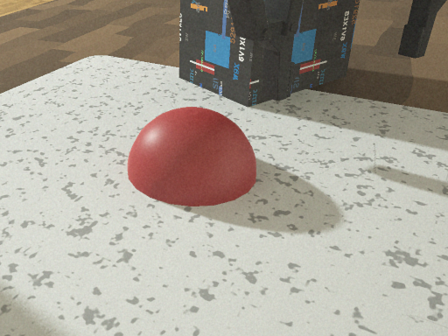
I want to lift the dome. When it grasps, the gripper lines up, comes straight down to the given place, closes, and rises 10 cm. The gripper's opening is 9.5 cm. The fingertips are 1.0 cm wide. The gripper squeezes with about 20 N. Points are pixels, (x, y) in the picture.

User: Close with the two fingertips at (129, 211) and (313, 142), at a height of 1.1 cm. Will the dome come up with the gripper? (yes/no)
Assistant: no
